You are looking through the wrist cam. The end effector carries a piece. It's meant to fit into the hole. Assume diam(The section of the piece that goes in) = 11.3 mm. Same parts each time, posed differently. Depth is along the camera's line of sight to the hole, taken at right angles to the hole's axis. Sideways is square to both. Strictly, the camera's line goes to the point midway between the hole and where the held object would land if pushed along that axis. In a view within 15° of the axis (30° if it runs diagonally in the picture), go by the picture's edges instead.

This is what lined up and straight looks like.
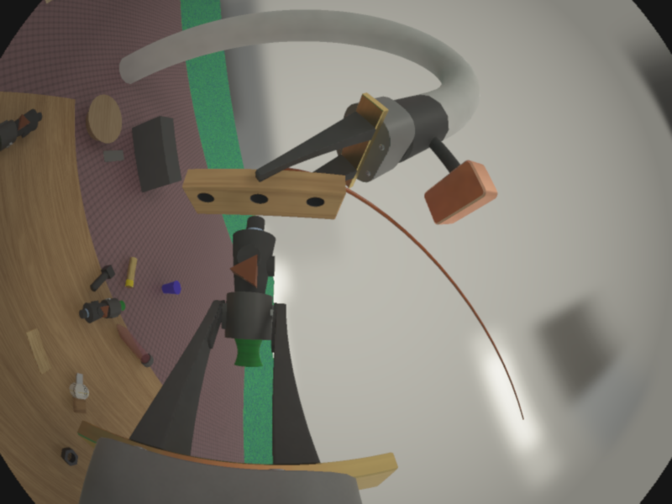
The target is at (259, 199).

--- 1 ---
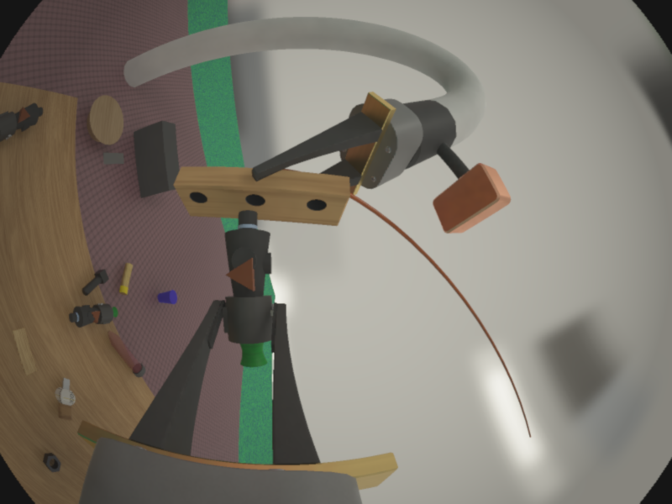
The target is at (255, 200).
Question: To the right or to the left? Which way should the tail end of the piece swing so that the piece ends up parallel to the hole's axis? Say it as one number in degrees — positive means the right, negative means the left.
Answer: -9

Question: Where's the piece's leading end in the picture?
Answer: (248, 212)

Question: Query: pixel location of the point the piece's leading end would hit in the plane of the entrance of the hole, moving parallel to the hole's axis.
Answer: (250, 200)

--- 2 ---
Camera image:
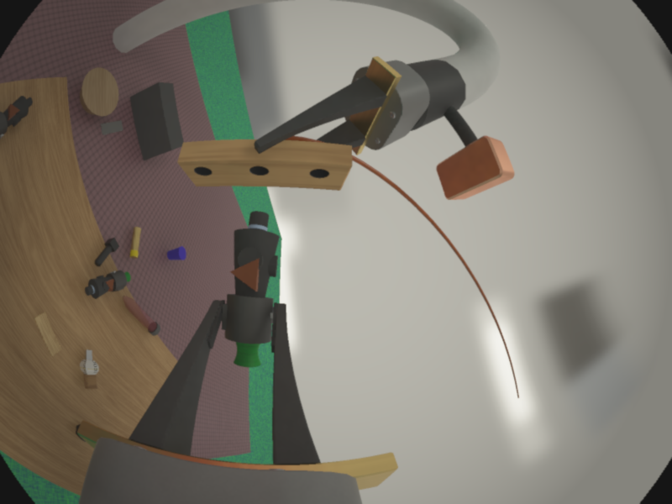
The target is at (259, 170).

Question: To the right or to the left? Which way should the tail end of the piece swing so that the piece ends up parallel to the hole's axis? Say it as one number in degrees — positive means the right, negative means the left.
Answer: +3

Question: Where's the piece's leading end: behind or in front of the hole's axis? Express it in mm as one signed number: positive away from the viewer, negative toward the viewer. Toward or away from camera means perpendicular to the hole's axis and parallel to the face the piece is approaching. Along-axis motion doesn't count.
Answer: +2.4

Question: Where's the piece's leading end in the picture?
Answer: (259, 214)

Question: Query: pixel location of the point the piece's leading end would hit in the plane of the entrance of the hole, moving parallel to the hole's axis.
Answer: (264, 173)

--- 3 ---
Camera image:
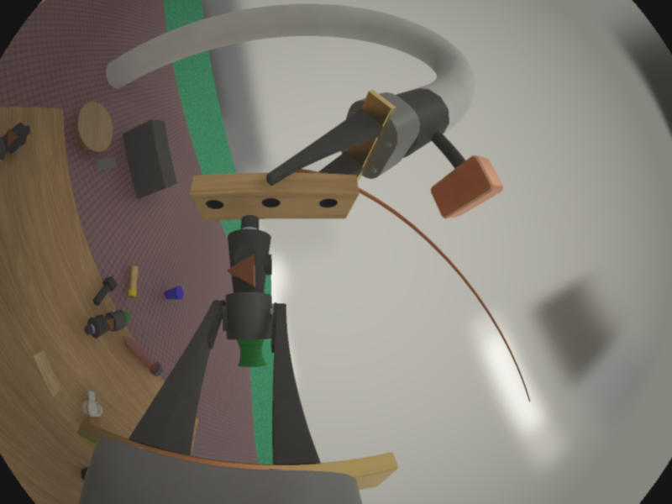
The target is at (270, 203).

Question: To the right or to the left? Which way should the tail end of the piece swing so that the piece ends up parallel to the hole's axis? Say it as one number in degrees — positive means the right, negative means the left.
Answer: 0

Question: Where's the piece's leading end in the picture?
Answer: (250, 218)

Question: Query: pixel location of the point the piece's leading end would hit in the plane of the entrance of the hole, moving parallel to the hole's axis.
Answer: (251, 203)

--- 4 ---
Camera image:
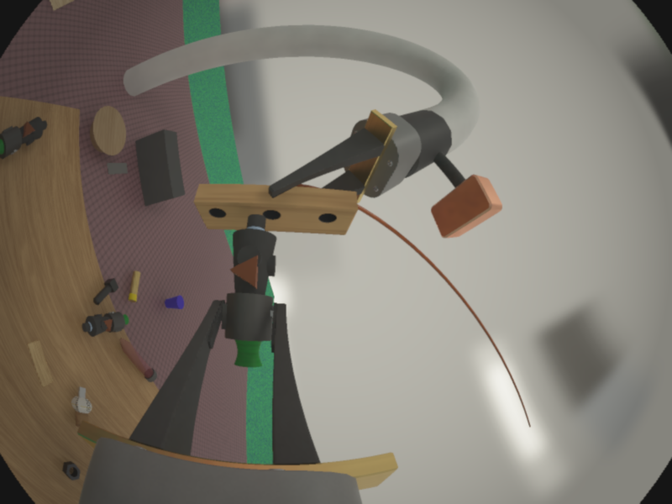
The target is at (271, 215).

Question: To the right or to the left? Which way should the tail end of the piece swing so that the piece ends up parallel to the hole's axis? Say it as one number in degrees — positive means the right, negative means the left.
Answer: 0

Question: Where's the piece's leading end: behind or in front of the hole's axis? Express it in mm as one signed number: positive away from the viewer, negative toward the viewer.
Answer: -6.6

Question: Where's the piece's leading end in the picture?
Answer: (257, 217)

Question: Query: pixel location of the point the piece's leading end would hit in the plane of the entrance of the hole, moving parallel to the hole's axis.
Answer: (258, 207)

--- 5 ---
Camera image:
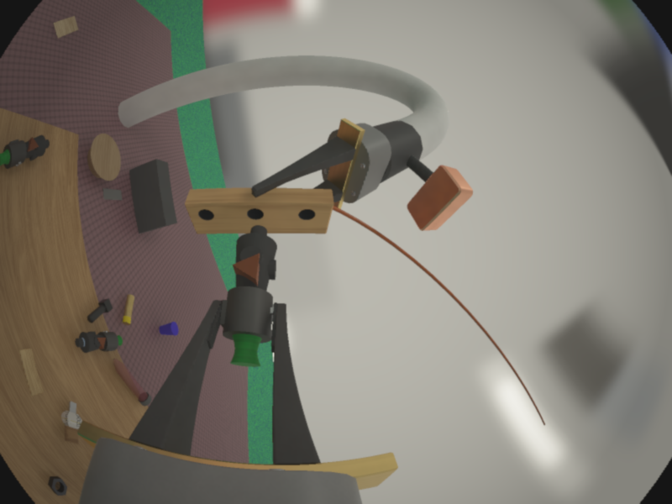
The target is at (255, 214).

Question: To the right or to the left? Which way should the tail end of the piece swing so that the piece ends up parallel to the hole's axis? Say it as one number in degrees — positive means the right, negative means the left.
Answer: +4

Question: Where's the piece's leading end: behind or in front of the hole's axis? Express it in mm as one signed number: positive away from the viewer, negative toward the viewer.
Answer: -2.2

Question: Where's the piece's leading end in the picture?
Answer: (259, 230)

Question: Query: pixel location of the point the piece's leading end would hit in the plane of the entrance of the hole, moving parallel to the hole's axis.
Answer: (260, 212)

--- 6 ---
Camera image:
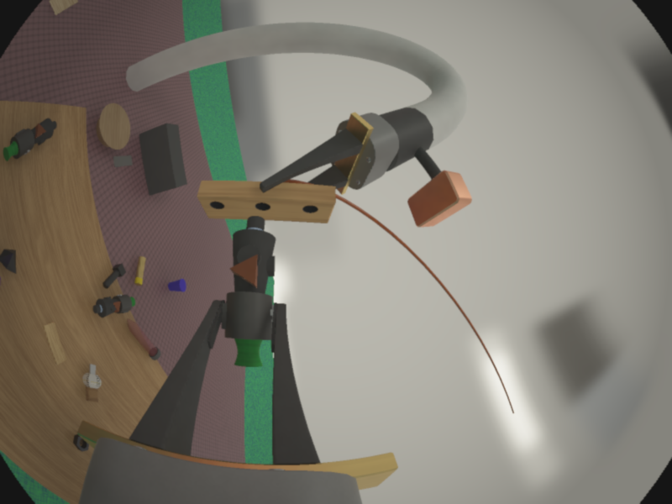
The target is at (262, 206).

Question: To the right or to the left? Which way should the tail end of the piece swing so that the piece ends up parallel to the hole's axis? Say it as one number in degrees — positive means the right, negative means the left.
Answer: 0

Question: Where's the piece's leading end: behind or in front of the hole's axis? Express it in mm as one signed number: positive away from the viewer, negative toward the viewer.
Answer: -27.7

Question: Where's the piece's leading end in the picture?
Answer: (256, 219)

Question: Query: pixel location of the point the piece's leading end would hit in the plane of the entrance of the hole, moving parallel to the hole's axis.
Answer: (261, 185)

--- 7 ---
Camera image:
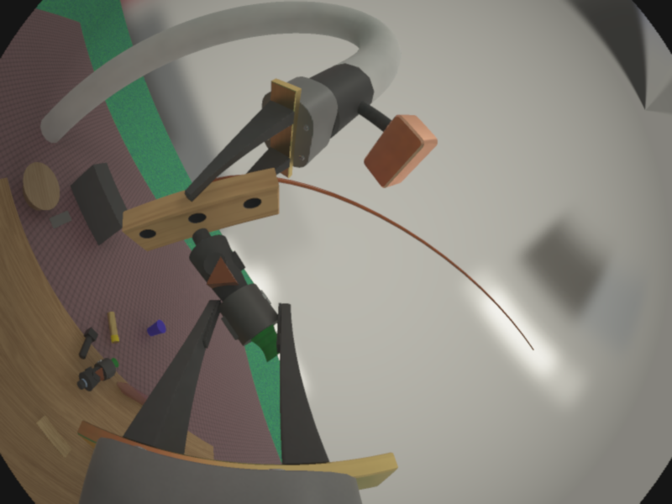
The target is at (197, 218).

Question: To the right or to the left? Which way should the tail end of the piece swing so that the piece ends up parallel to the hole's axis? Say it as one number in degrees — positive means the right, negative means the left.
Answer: -19

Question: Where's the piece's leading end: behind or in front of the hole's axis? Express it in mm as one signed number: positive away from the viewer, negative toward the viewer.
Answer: +2.3

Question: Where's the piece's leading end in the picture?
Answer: (199, 233)

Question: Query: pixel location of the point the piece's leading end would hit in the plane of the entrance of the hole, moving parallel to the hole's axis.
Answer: (198, 220)
